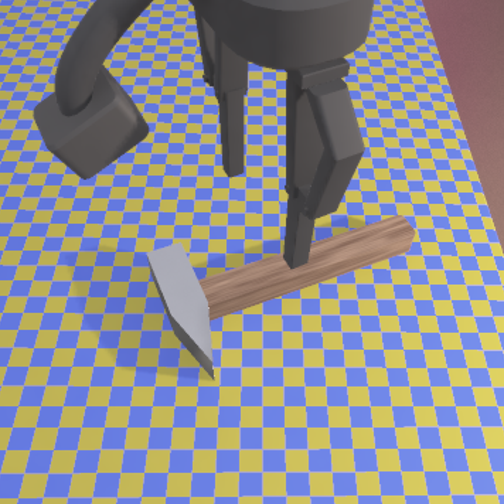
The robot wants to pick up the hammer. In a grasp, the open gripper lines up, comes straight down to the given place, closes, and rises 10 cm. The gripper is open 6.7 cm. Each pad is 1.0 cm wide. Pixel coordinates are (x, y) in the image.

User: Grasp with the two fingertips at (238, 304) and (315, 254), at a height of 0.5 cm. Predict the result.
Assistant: A finger hits the hammer on the way in.
